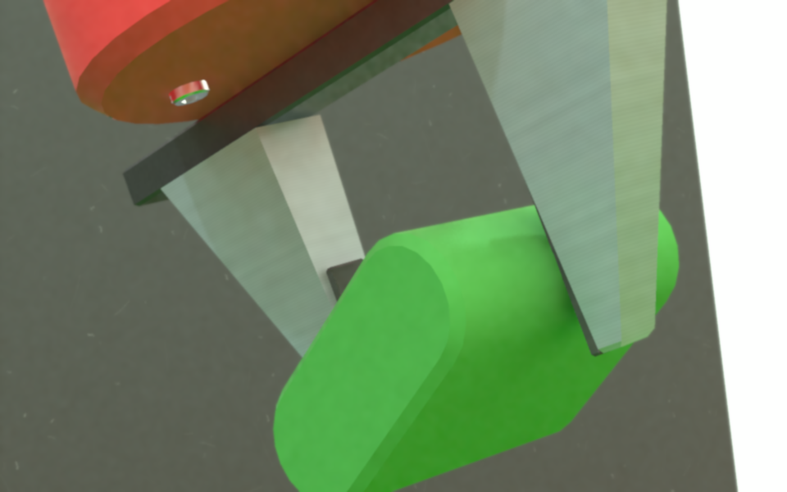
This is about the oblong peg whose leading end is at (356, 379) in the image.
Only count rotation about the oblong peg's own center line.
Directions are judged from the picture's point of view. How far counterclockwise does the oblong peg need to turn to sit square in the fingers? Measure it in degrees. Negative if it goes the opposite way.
-26
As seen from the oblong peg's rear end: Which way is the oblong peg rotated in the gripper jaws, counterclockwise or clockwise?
Clockwise
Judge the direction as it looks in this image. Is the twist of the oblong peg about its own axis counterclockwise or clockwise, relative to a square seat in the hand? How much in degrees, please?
26° counterclockwise
